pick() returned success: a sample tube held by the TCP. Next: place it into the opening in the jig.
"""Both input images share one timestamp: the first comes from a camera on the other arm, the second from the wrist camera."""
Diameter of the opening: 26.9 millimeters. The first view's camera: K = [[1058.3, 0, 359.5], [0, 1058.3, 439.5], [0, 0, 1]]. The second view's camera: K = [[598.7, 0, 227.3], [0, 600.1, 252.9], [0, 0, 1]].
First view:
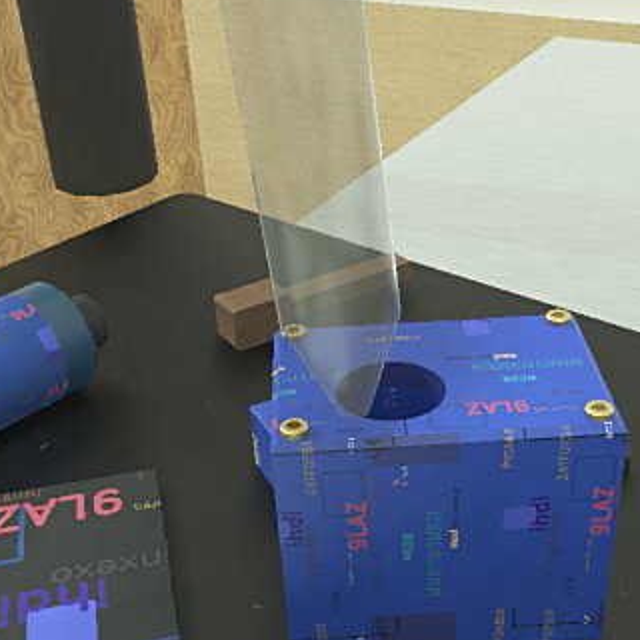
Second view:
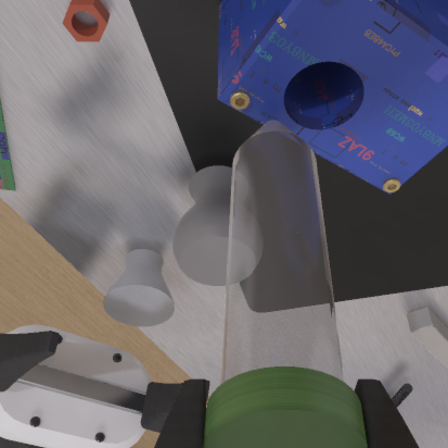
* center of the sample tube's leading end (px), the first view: (355, 411)
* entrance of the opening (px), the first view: (390, 390)
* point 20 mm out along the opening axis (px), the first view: (389, 316)
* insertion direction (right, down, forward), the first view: [0.04, 0.82, 0.57]
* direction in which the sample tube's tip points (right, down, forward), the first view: [0.13, 0.85, 0.50]
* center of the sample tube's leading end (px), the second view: (272, 128)
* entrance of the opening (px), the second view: (323, 97)
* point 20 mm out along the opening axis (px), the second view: (330, 134)
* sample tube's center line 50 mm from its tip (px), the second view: (276, 221)
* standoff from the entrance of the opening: 5.2 mm
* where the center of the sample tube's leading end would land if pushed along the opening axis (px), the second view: (272, 119)
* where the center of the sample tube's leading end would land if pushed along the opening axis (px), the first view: (356, 430)
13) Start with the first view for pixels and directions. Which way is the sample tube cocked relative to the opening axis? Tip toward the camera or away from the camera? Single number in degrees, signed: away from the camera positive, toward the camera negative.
-4
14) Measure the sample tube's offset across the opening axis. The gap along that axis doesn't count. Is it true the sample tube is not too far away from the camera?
Yes
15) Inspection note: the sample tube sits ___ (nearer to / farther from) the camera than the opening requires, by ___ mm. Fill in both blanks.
Nearer to, 17.0 mm
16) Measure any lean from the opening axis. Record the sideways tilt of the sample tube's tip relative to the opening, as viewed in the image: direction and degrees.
Right, 6°
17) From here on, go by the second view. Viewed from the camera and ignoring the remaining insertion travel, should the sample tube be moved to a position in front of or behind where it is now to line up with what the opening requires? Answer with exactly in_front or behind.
in_front
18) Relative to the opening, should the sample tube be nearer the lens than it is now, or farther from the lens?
Nearer
